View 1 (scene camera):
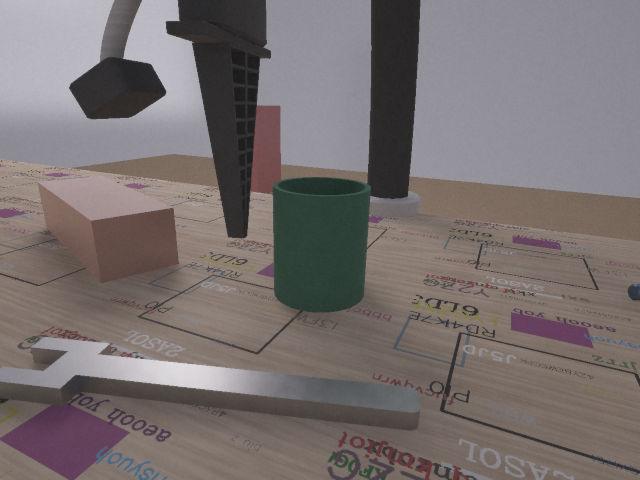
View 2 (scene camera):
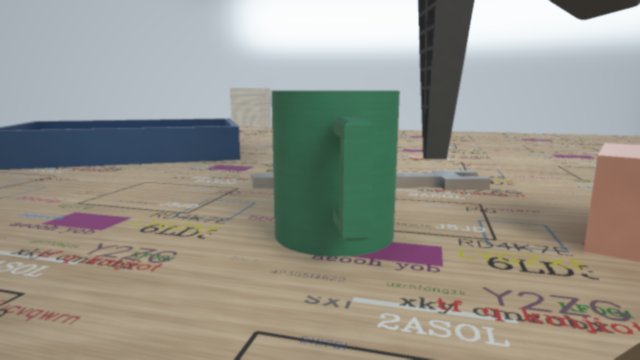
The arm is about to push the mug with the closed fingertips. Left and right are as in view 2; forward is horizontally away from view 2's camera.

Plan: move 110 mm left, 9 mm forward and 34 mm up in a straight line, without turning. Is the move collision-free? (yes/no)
no
